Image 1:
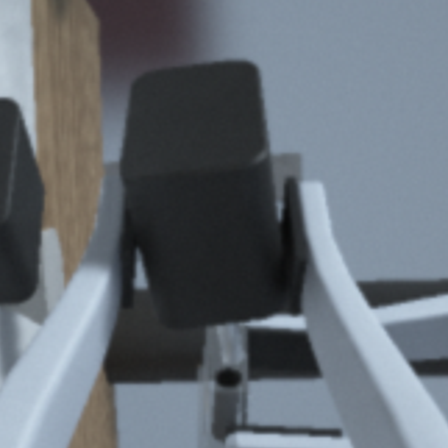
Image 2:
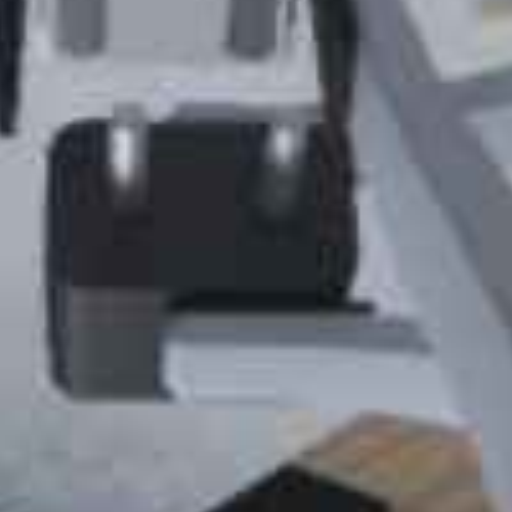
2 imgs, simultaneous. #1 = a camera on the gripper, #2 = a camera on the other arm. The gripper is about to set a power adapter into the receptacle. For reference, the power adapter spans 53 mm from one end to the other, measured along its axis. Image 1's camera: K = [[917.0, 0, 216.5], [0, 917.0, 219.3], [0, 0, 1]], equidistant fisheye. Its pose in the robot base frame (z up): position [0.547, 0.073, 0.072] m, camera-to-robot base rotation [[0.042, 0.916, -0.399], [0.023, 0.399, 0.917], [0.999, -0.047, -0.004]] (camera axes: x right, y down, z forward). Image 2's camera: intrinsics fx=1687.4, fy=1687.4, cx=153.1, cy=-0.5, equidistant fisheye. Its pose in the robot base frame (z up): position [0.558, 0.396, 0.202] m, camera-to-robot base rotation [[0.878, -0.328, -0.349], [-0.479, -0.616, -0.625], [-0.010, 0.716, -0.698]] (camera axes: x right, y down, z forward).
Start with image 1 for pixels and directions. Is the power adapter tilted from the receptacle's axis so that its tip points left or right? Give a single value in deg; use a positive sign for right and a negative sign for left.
11
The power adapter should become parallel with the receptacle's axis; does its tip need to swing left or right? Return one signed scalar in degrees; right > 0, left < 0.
-11
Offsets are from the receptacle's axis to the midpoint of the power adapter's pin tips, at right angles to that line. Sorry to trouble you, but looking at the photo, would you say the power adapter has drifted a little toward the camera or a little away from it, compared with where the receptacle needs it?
toward
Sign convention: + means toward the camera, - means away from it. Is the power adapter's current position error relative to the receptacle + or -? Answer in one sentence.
The error is +.
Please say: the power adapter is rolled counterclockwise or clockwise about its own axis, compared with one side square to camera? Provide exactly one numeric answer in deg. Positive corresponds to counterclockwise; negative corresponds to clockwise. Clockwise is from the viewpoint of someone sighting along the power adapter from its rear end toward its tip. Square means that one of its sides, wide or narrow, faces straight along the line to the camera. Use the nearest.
-5
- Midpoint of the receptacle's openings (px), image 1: [227, 347]
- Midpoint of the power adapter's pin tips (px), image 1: [232, 327]
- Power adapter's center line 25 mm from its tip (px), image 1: [215, 235]
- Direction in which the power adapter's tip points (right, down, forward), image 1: [0.14, 0.80, 0.58]
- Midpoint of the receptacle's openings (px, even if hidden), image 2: [165, 40]
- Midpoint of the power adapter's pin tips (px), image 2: [210, 116]
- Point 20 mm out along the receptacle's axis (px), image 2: [160, 163]
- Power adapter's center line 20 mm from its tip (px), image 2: [201, 205]
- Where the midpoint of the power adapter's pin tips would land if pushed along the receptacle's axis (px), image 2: [215, 43]
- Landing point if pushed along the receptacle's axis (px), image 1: [229, 365]
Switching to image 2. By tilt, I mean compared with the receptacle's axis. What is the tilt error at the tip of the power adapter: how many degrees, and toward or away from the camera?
11° toward the camera
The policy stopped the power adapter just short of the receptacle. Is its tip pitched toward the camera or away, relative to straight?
Its tip is pitched toward the camera.
